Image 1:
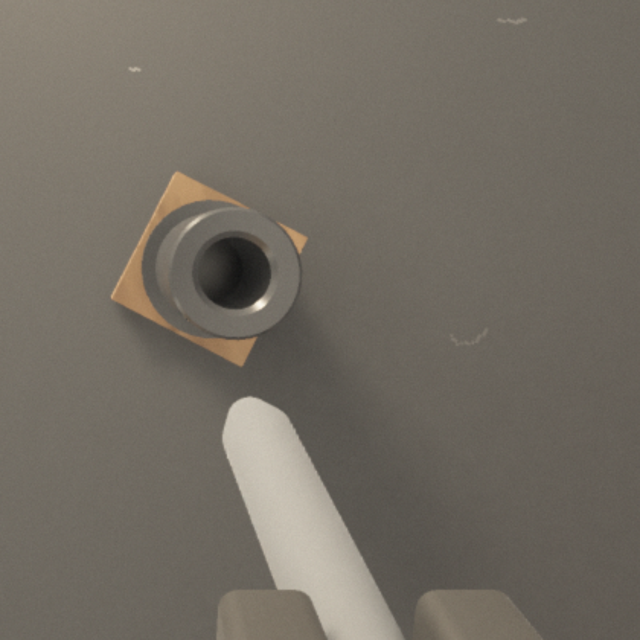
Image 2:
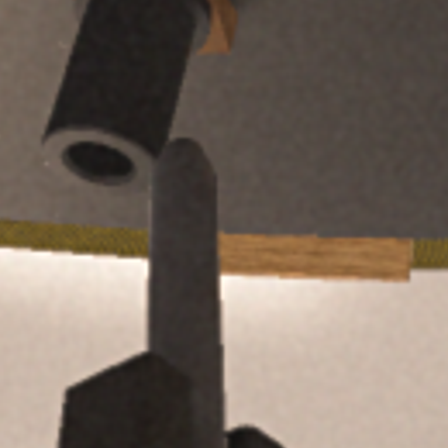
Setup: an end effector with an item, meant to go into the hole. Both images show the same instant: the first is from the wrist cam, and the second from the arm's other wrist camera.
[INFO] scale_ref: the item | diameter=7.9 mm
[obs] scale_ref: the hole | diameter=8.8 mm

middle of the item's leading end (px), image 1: (248, 416)
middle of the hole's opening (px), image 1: (235, 273)
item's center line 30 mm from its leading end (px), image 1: (322, 579)
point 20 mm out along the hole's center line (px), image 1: (262, 278)
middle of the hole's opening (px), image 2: (98, 164)
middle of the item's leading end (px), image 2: (182, 152)
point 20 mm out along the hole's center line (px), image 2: (60, 296)
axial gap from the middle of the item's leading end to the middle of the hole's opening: 3.3 mm
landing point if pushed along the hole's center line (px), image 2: (188, 130)
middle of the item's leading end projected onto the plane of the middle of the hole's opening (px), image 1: (244, 411)

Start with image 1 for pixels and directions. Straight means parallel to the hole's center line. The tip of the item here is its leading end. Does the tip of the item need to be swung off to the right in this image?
Yes.

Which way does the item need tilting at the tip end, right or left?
Right

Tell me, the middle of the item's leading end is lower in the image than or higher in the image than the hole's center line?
lower

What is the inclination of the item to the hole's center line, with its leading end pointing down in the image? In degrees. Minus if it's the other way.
-18
